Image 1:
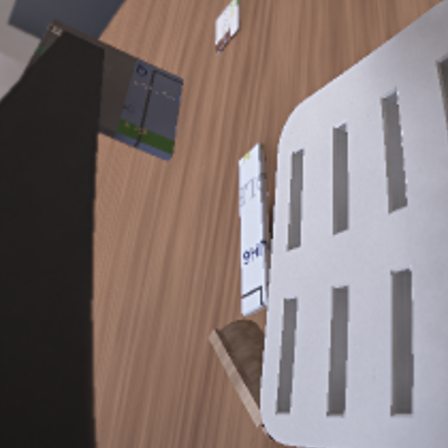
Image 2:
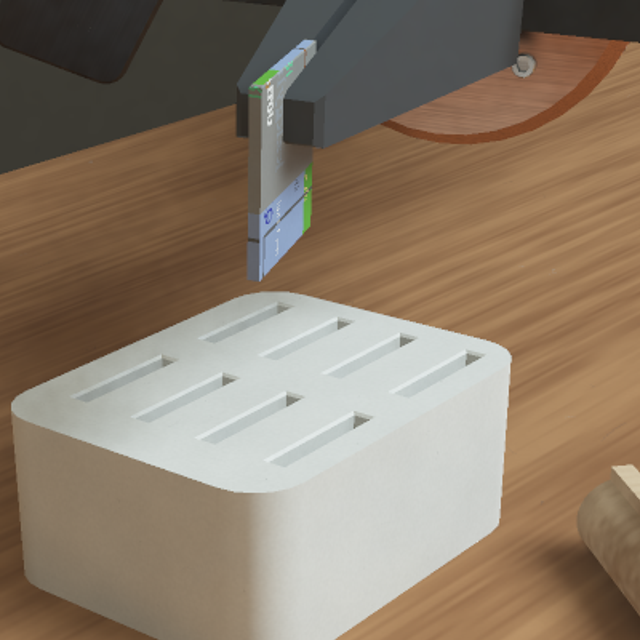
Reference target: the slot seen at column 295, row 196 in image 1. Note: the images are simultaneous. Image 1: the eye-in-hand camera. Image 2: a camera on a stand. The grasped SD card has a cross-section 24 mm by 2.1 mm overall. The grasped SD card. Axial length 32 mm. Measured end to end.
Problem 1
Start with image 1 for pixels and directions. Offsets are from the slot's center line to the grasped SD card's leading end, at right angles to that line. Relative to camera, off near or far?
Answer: Near
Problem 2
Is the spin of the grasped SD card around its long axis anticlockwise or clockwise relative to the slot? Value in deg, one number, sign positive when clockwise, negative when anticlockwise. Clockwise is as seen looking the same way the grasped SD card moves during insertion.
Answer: -17
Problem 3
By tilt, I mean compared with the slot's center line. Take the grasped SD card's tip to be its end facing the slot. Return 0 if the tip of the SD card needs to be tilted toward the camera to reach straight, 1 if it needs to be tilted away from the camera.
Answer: 1
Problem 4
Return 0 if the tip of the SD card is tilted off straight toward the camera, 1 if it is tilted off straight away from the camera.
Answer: 0
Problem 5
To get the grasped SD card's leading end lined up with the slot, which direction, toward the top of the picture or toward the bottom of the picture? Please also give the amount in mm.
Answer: down, 7.4 mm
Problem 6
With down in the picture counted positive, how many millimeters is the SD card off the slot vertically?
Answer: -7.4 mm
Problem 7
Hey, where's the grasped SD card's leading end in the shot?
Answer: (176, 117)
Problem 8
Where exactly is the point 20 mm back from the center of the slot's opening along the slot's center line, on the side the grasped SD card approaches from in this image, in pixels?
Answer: (223, 172)
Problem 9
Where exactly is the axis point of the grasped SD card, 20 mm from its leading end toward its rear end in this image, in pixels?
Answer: (88, 78)
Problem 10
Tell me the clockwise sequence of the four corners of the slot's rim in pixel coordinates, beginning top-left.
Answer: (293, 152), (302, 146), (298, 245), (288, 249)
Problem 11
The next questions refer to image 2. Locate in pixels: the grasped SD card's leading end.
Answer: (279, 252)
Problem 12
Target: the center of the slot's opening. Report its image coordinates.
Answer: (320, 438)
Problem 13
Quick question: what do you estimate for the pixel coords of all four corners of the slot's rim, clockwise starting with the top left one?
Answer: (267, 460), (354, 412), (370, 417), (284, 465)
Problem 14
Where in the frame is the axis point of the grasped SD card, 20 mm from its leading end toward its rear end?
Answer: (282, 136)
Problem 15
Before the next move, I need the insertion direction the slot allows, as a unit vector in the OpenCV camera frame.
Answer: [0.04, 0.87, 0.48]
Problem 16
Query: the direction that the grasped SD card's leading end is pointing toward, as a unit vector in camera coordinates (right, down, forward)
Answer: [0.03, 0.82, 0.57]
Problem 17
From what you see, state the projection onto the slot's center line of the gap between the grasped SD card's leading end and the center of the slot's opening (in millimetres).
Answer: 34.8 mm
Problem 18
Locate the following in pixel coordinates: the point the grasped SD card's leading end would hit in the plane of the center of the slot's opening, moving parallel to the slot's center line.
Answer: (279, 443)
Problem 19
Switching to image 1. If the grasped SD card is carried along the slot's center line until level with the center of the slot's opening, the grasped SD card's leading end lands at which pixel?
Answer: (308, 167)
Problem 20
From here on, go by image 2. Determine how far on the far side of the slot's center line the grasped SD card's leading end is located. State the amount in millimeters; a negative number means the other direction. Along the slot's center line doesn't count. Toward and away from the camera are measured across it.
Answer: -2.1
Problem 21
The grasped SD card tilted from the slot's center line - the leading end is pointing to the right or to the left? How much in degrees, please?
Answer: left, 1°
